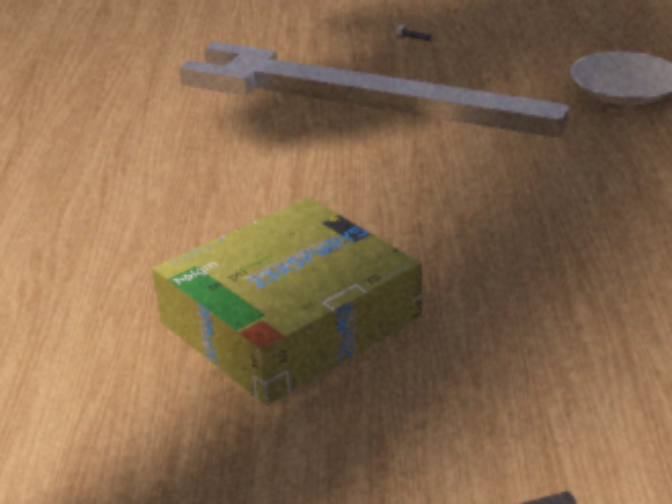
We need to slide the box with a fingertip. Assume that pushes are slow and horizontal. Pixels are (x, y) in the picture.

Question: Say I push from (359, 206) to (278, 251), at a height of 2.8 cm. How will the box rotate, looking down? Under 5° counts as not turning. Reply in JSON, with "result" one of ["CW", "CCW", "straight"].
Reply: {"result": "CCW"}
